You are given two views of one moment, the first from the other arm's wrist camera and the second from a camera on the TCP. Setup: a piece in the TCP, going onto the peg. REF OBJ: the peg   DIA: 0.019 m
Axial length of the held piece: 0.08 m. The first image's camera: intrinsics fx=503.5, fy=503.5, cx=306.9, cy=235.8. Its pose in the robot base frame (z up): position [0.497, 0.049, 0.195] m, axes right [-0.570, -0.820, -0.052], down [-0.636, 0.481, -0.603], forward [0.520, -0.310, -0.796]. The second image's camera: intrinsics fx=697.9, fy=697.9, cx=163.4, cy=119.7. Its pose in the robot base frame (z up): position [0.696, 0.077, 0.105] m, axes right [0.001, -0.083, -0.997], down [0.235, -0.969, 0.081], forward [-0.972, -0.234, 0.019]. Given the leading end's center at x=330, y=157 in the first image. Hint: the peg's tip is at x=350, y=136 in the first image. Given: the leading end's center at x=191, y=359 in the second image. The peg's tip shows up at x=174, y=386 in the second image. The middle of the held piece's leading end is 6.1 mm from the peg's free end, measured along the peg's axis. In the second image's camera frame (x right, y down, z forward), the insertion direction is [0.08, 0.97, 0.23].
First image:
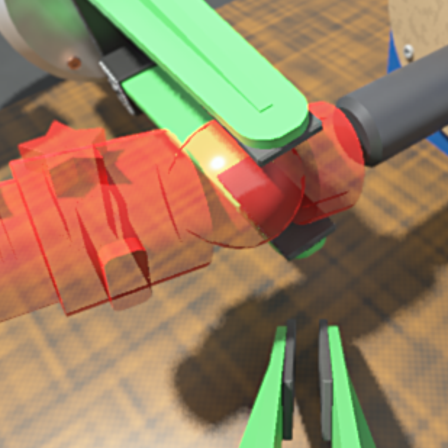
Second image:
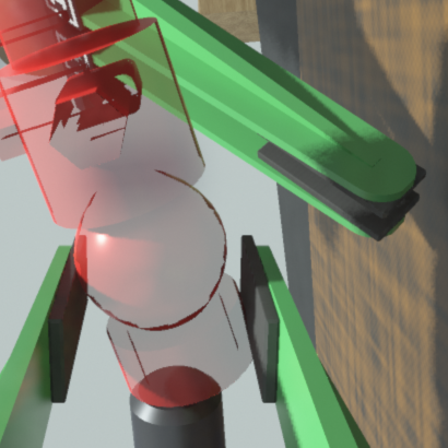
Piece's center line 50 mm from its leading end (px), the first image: x=130, y=215
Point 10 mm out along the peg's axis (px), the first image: x=317, y=153
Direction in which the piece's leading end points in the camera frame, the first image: [0.83, -0.31, 0.47]
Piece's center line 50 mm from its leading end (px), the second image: x=108, y=133
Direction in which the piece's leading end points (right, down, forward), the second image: [0.31, 0.91, 0.26]
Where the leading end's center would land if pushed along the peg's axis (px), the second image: x=193, y=386
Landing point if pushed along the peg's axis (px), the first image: x=349, y=147
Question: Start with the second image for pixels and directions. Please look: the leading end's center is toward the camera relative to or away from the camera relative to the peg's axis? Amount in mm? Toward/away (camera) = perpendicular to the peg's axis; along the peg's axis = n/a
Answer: 0 mm
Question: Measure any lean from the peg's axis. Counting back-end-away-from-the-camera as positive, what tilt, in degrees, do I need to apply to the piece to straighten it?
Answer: 2 degrees
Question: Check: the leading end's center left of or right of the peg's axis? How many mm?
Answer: Right, 4 mm
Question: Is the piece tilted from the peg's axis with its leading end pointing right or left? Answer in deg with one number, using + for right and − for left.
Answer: 13
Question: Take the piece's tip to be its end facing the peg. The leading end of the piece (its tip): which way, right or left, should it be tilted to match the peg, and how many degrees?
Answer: Left, 13°
